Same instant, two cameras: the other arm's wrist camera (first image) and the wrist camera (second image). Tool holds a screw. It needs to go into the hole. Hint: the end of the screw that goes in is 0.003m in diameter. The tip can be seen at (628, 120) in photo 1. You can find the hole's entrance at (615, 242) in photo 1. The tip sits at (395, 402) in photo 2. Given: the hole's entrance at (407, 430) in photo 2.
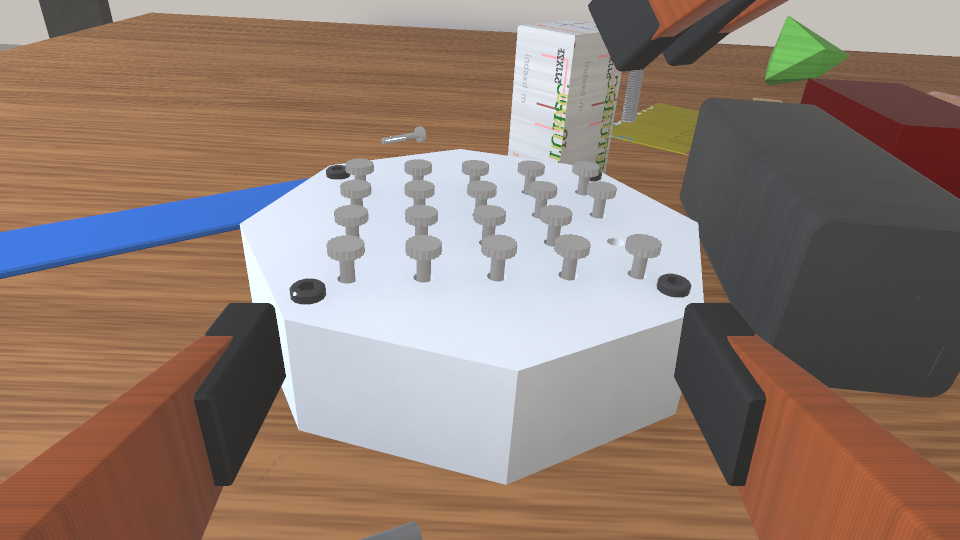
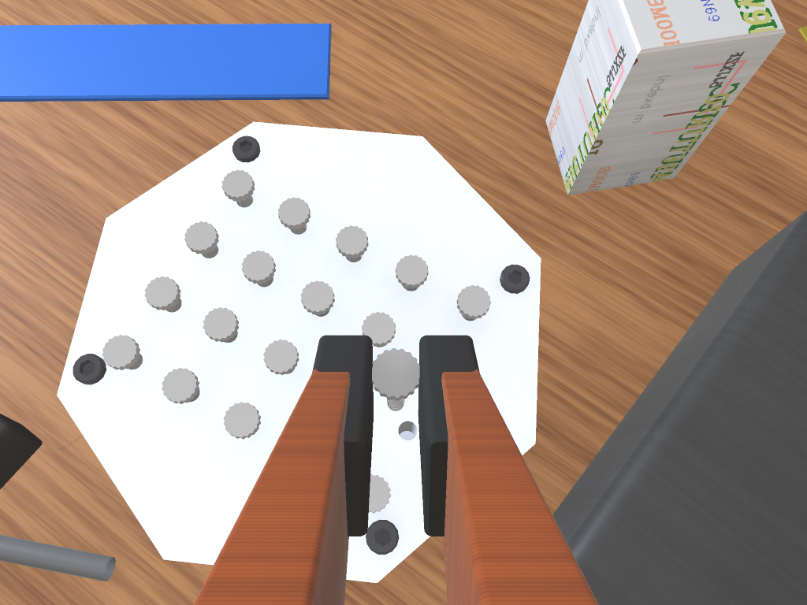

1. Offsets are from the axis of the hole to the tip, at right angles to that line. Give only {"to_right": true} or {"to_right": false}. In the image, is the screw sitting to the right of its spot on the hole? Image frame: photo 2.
{"to_right": false}
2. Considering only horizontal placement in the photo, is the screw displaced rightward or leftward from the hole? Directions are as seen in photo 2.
It's displaced leftward.
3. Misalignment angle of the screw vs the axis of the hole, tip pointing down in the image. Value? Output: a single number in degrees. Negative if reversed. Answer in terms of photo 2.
0.4
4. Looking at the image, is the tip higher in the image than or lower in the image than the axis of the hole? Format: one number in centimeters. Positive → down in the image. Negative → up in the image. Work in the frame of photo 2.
-0.03
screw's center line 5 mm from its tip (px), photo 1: (632, 96)
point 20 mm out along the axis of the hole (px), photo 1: (630, 160)
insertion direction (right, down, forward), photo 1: [-0.05, 0.87, 0.49]
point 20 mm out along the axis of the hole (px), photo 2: (409, 414)
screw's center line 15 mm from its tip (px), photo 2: (395, 382)
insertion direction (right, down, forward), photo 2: [0.00, 0.34, 0.94]
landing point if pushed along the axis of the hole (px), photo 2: (395, 429)
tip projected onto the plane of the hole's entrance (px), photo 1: (606, 244)
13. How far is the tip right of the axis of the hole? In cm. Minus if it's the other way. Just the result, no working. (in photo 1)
-0.19
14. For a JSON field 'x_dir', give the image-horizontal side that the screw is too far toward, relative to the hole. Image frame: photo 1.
left
